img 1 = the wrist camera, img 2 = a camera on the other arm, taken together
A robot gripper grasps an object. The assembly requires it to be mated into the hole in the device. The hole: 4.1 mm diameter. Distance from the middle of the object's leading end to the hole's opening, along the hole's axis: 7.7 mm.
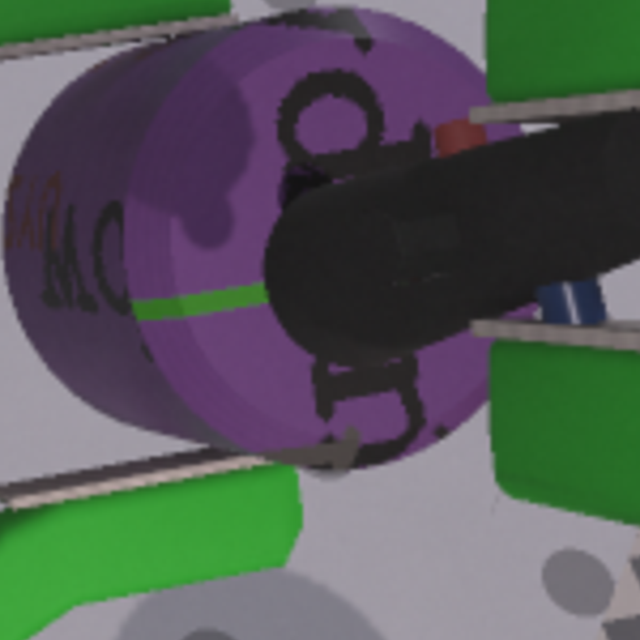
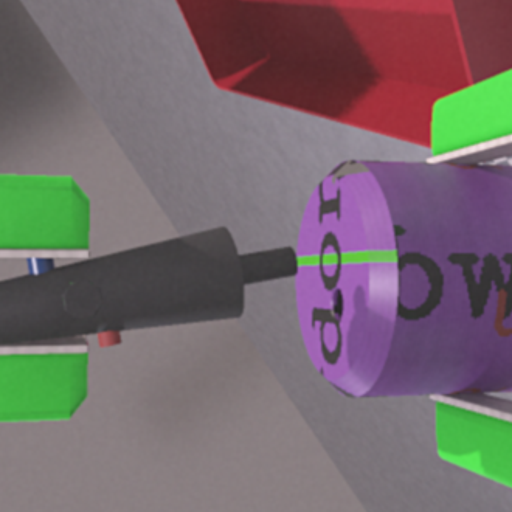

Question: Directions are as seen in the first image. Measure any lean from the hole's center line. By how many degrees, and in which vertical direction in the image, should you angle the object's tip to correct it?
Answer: 9.6° up
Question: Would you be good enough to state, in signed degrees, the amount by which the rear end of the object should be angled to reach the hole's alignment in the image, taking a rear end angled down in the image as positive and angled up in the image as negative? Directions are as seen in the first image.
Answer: +9.6°
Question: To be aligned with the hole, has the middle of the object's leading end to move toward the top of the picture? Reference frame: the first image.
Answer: Yes
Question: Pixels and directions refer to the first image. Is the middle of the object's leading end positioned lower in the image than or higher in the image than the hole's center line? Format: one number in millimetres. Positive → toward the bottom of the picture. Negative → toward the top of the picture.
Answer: 6
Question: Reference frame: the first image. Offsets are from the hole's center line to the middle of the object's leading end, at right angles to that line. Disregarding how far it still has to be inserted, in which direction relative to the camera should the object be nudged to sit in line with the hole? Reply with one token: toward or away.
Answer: away
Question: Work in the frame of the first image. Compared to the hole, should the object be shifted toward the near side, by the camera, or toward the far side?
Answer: Toward the far side, 5 mm.
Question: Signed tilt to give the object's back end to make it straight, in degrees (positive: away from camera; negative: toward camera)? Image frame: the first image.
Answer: +2.1°
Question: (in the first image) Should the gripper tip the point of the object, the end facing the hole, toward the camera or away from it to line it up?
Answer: Toward the camera
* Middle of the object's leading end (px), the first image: (294, 293)
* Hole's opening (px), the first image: (307, 195)
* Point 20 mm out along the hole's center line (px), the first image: (474, 189)
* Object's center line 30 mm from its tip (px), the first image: (563, 204)
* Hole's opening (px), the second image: (336, 304)
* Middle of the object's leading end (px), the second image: (292, 260)
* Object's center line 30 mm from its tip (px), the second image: (35, 306)
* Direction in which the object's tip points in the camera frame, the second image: [0.96, -0.16, 0.21]
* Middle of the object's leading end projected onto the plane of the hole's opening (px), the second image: (354, 261)
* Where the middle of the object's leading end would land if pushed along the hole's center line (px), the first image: (240, 290)
